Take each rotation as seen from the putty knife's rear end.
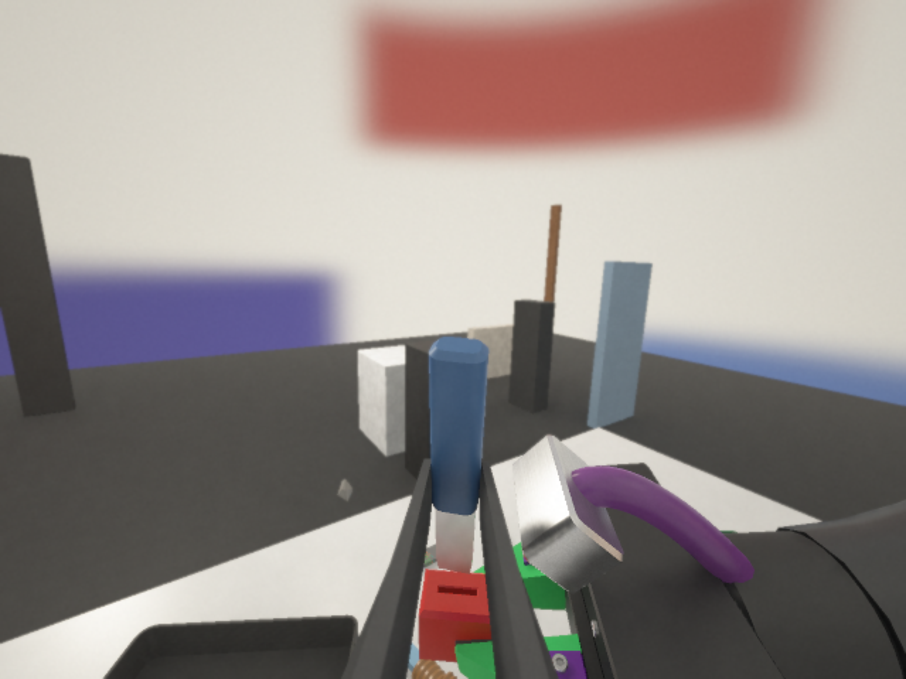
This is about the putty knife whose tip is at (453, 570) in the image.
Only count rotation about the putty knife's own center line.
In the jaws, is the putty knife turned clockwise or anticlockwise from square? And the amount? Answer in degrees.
9° clockwise
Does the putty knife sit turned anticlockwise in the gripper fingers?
no
